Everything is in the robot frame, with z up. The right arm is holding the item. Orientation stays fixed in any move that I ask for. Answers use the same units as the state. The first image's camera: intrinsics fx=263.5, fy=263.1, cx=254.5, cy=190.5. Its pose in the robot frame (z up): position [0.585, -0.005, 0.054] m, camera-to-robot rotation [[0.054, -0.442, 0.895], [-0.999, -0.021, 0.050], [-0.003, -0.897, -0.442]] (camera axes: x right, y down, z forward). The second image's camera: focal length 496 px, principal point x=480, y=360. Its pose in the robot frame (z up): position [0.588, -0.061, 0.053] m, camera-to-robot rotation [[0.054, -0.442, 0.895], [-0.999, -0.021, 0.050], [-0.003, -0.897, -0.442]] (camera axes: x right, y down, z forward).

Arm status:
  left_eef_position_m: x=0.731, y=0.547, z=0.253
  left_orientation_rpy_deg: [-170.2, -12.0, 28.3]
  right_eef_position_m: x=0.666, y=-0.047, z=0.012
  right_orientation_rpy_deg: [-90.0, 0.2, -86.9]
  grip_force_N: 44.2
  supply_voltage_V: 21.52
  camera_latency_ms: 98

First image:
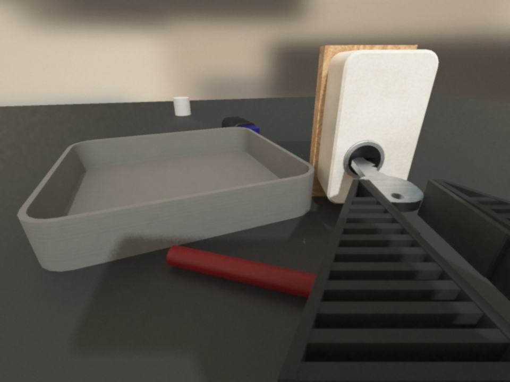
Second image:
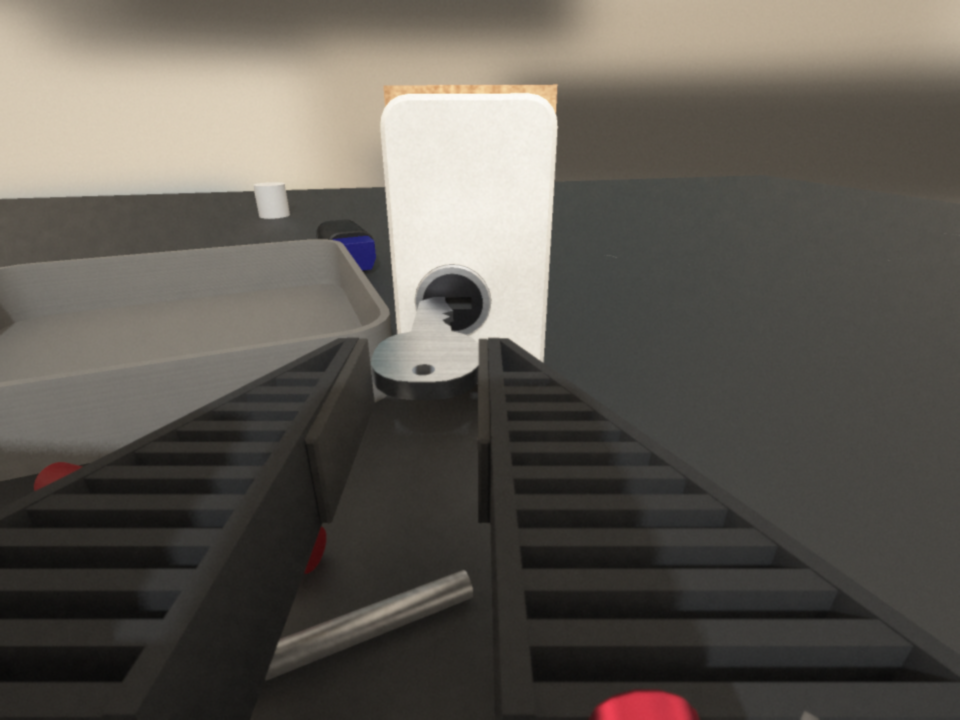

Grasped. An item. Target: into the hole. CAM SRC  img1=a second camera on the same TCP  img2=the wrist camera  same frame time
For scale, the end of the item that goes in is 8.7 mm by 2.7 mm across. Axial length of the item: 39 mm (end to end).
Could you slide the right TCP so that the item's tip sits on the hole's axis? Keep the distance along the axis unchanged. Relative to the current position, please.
x=0.000, y=-0.003, z=-0.001
